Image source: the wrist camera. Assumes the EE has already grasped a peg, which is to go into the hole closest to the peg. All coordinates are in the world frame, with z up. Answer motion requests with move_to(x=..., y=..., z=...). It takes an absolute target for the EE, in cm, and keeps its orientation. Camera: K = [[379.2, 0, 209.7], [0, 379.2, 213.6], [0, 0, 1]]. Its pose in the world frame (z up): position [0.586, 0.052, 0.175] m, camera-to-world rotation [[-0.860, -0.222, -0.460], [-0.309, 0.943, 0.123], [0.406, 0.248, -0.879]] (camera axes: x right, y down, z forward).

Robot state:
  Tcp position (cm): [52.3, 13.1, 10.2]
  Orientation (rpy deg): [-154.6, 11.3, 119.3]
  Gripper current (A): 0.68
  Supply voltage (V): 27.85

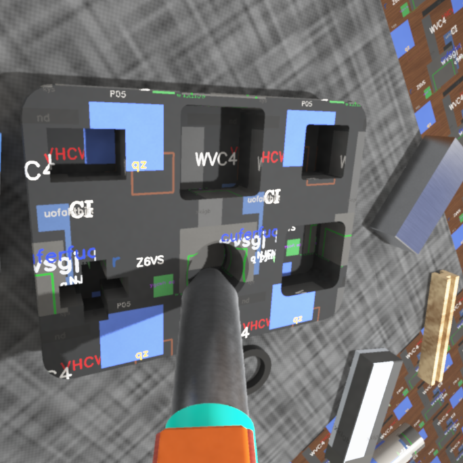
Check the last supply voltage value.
27.85 V
